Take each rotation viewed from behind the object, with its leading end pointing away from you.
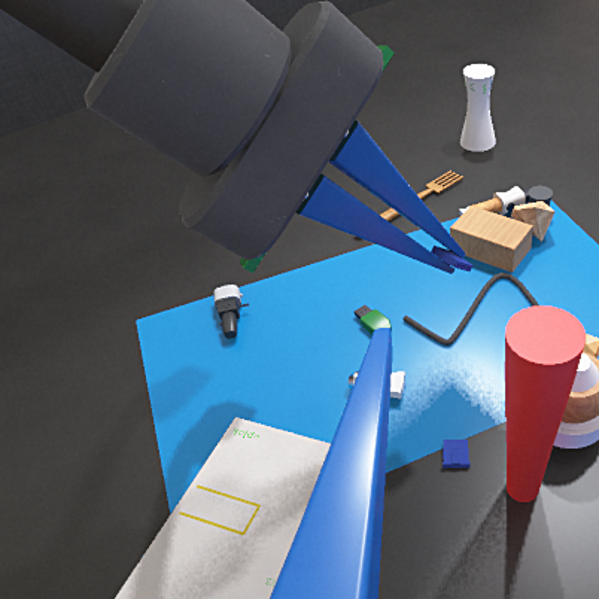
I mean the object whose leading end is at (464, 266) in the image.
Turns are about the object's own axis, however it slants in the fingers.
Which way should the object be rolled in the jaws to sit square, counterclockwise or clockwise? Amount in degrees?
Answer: Counterclockwise, 12.4 degrees

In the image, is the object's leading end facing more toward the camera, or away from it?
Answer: Toward
